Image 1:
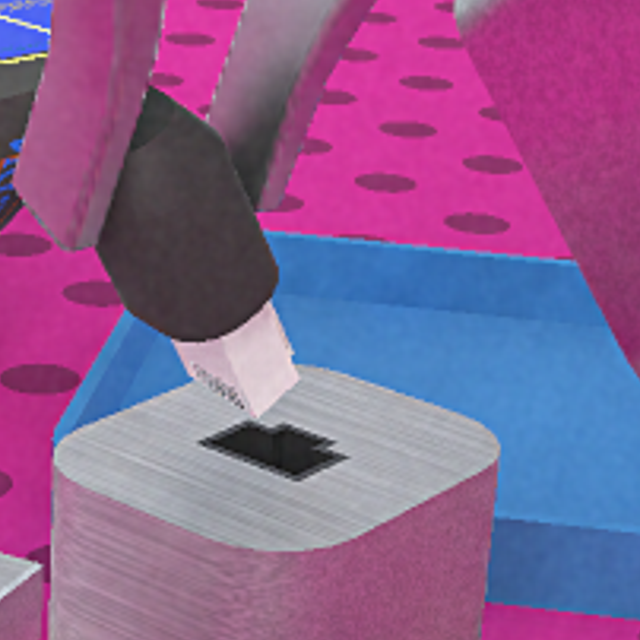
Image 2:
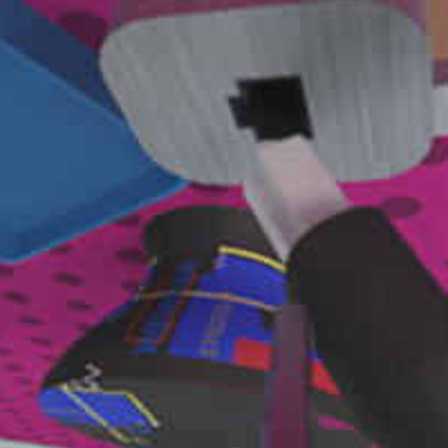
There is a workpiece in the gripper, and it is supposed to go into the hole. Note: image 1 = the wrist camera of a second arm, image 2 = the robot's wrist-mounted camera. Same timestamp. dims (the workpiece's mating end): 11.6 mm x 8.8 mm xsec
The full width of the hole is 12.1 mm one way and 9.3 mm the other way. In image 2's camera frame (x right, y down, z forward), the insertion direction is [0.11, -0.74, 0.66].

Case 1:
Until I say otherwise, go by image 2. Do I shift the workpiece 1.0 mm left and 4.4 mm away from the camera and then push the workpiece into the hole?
Not yet. That move goes the wrong way. Tilt the workpiece's tail end 31° left and 7° away from the camera, pivoting on its tip. Turn it 12° counterclockwise, as seen from its tail end. Move the workpiece 1.0 mm left and 4.4 mm towards the camera. Then slide it straight in.
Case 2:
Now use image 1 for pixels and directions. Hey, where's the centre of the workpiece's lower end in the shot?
(244, 378)
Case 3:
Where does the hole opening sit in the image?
(272, 450)
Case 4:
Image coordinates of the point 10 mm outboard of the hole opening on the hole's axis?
(277, 365)
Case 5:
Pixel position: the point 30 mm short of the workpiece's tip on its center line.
(152, 184)
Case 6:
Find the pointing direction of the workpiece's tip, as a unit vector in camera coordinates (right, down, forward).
[0.31, 0.64, 0.70]
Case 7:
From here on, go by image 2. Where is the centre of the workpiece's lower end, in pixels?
(277, 169)
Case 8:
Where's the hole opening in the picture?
(276, 110)
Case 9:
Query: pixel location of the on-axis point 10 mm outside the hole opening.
(270, 168)
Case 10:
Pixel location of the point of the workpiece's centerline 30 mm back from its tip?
(403, 361)
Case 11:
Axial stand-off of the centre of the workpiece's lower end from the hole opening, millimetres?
7.1 mm
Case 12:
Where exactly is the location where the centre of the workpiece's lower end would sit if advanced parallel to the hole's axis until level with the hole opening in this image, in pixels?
(281, 129)
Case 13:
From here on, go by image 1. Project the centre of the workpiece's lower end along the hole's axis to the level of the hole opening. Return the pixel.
(241, 438)
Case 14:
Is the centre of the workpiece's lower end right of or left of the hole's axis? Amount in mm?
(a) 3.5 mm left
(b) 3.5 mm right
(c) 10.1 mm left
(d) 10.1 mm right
a
